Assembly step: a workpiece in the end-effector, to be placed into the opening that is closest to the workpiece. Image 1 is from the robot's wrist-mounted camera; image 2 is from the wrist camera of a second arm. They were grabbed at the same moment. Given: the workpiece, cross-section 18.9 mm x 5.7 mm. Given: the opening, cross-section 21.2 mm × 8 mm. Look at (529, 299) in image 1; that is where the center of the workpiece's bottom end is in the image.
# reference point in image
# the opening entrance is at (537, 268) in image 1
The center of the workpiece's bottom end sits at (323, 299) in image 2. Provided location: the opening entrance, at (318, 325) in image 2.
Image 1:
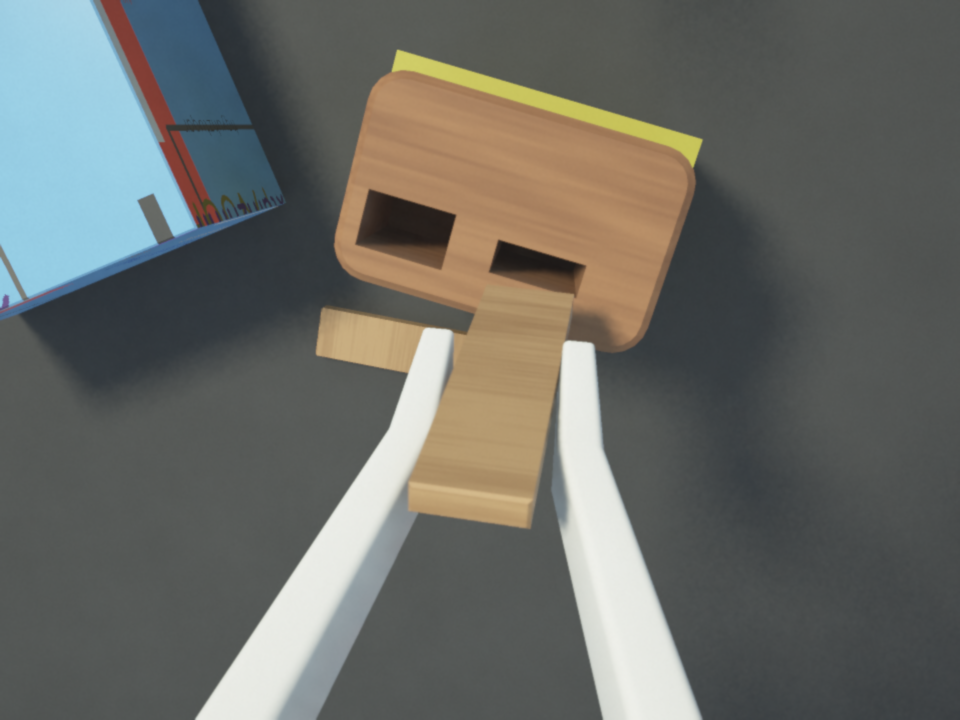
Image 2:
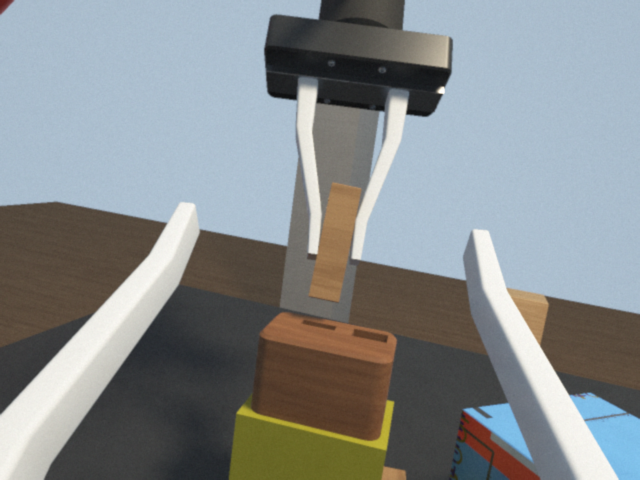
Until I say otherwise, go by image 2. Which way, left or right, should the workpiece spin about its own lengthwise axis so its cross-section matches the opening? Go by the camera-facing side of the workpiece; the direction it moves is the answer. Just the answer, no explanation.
left
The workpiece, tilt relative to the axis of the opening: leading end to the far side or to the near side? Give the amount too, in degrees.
near side, 16°
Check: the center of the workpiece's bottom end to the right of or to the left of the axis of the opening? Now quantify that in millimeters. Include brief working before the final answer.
Leading end at (323, 299), opening at (318, 325)
Gap along the axis ≈ 14.9 mm
Pushed straight in, it lands at (320, 322)
Its miss has a component of 1.2 px right
Scale that way ≈ 1.62 px/mm
Offset = 1.2 / 1.62 = 0.7 mm
Answer: right, 0.7 mm
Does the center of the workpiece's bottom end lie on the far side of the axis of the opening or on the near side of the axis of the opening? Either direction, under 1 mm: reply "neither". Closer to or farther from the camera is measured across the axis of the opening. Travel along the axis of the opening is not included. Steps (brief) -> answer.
Leading end at (323, 299), opening at (318, 325)
Gap along the axis ≈ 14.9 mm
Pushed straight in, it lands at (320, 322)
Its miss has a component of 2.5 px to the far side
Scale that way ≈ 0.54 px/mm
Offset = 2.5 / 0.54 = 4.6 mm
Answer: far side
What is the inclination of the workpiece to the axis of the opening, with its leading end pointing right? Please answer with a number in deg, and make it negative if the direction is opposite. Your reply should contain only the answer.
-4
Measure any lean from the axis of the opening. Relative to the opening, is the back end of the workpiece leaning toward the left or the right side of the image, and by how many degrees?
Toward the right side, 4 degrees
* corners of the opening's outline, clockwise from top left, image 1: (498, 239), (586, 265), (576, 298), (488, 272)
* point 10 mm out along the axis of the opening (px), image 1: (536, 275)
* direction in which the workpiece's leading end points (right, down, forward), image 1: [0.18, -0.49, 0.85]
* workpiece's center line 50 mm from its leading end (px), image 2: (339, 220)
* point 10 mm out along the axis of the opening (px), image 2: (320, 309)
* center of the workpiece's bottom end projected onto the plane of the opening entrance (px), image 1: (531, 288)
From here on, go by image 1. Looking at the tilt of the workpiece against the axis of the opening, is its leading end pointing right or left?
right
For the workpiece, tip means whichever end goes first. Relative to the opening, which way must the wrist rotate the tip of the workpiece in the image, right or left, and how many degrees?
Left, 5 degrees
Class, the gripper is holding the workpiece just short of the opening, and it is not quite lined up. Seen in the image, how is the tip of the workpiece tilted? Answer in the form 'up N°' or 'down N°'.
up 15°
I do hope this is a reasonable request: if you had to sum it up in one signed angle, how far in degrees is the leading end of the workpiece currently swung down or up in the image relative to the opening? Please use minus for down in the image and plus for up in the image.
+15°
